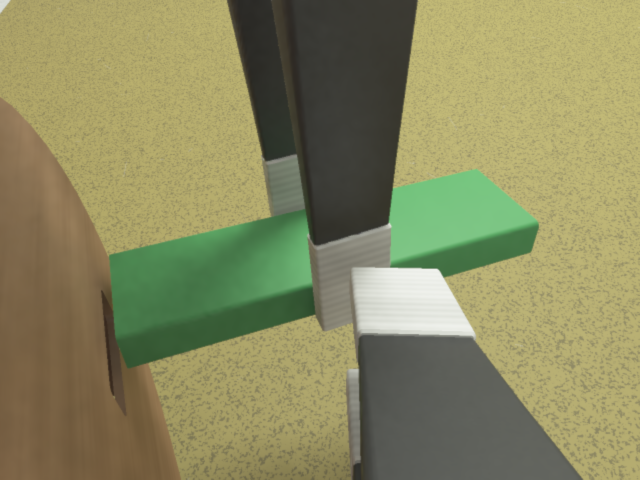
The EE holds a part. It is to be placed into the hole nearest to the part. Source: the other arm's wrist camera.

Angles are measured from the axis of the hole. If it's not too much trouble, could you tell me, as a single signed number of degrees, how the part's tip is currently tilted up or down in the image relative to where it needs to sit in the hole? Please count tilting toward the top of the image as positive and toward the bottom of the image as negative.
+2°
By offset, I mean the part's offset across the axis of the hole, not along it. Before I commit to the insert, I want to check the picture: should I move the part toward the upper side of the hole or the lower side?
Move it toward the lower side in the picture.
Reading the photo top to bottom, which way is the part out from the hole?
Toward the top
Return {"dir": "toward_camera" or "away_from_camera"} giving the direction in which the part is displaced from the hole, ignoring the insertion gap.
{"dir": "away_from_camera"}
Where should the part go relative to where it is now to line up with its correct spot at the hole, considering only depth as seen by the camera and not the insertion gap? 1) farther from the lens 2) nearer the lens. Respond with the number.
2
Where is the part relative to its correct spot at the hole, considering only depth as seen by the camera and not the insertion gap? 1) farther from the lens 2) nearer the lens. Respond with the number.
1
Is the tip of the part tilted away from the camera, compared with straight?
No
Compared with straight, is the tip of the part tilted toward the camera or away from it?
The tip is tilted 2° toward the camera.
